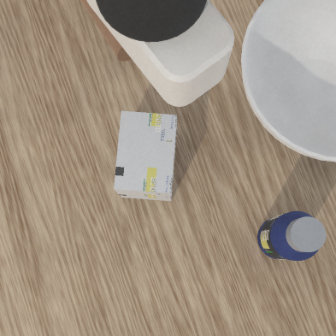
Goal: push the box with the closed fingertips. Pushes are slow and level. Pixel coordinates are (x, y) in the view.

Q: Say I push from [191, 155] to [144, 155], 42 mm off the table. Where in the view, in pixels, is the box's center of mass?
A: [147, 158]

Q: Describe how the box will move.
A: It slides along with almost no turn.
